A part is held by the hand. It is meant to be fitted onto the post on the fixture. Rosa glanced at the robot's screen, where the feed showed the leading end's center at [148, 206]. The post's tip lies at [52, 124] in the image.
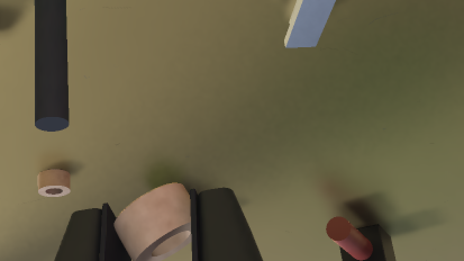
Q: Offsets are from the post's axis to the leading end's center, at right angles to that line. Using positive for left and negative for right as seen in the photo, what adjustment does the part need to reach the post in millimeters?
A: +17.3 mm

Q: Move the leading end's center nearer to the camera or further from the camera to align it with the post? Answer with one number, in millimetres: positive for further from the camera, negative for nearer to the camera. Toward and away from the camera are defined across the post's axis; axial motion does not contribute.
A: 16.9

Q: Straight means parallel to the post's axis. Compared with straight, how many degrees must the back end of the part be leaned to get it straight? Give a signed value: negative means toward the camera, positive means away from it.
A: +2°

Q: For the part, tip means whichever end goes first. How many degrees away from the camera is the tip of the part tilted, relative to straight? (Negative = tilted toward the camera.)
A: 2°

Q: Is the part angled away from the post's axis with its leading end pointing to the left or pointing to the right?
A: Left

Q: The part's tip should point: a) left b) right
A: b
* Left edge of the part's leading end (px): [112, 224]
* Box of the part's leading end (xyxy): [112, 181, 183, 229]
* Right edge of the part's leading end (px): [183, 187]
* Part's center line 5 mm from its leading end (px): [163, 230]
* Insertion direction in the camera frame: [-0.08, -0.88, 0.46]
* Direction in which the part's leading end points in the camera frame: [-0.50, -0.76, 0.41]
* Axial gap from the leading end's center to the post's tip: 24.5 mm
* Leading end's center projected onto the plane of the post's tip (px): [139, 80]
